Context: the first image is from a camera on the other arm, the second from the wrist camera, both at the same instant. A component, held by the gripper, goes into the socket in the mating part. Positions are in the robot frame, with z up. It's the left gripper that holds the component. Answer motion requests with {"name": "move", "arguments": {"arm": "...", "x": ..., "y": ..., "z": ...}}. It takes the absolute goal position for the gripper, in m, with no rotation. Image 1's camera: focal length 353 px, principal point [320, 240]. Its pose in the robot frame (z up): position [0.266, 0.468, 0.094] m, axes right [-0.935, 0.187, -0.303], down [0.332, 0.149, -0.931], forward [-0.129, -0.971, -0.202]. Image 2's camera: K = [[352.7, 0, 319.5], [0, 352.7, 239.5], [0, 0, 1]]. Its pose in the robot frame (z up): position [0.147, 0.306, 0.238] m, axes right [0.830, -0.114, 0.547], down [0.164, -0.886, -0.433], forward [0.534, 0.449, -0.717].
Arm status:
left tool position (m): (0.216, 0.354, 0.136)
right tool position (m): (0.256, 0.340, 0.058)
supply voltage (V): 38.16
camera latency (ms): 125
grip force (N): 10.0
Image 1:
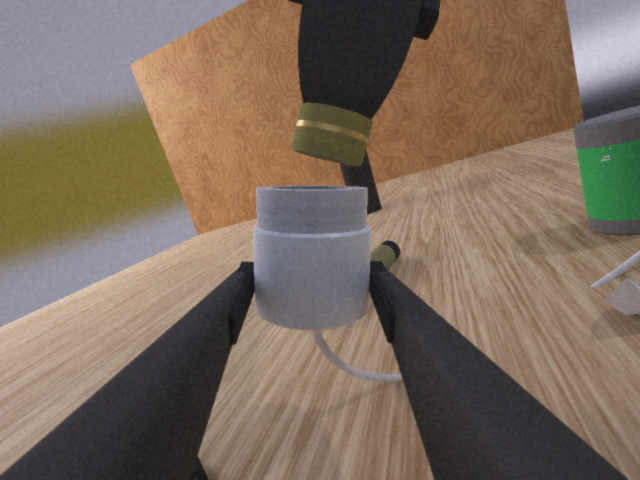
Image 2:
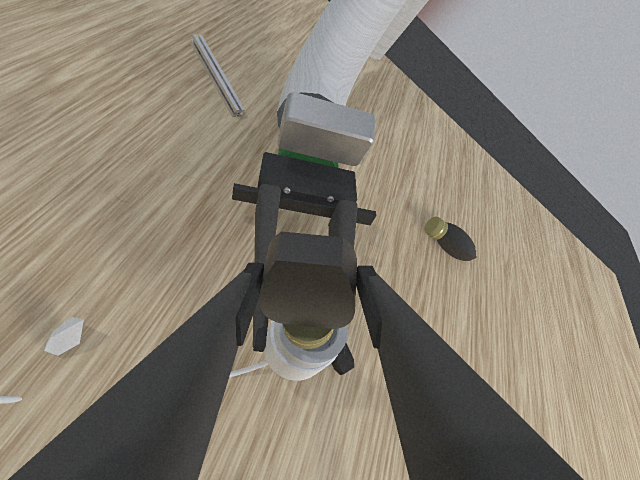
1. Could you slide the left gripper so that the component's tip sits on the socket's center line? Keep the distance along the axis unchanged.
{"name": "move", "arguments": {"arm": "left", "x": 0.221, "y": 0.356, "z": 0.138}}

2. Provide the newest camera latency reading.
125 ms
